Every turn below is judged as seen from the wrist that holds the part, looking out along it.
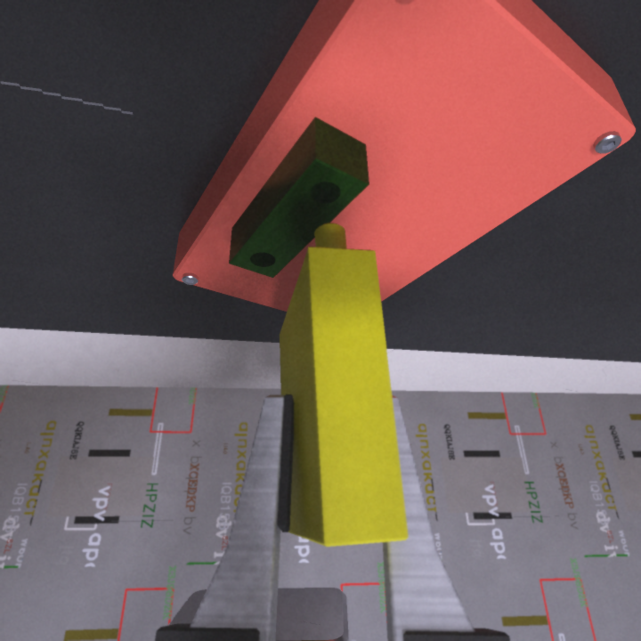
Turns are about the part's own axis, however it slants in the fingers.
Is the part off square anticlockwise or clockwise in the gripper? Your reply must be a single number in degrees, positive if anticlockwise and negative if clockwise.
-13
